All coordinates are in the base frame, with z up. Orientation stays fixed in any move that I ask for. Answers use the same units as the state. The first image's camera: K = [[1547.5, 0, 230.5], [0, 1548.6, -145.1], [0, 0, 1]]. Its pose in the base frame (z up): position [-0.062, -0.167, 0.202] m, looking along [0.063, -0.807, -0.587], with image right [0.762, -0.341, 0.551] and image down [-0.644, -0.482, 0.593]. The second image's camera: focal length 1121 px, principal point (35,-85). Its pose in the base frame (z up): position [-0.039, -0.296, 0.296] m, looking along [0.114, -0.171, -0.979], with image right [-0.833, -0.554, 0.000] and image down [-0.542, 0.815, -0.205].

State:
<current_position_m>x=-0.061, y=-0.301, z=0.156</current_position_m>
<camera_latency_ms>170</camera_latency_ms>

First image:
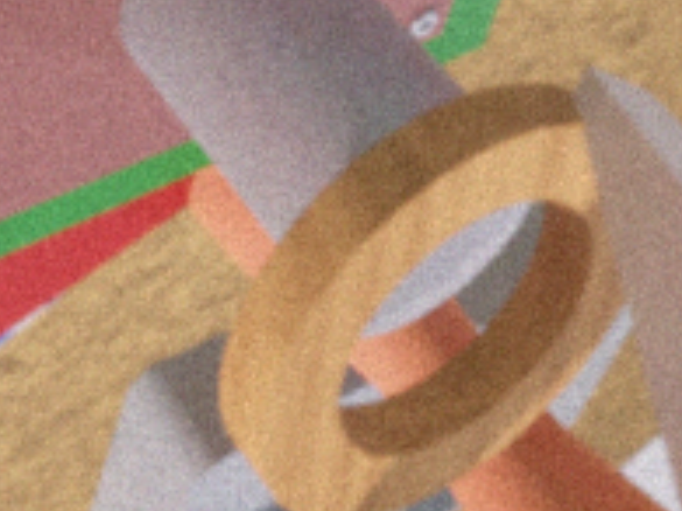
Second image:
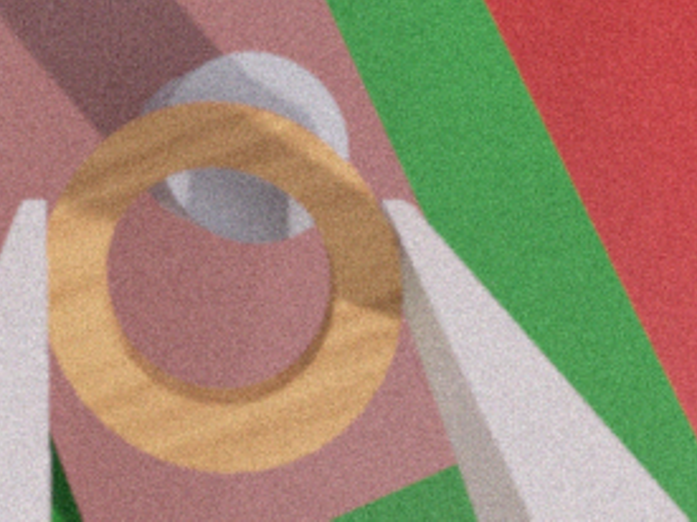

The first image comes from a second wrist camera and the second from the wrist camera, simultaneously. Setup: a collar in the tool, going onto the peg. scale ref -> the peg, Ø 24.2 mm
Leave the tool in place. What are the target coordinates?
x=-0.061, y=-0.301, z=0.156
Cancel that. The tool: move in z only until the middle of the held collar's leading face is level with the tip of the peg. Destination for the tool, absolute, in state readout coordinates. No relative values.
x=-0.061, y=-0.301, z=0.149
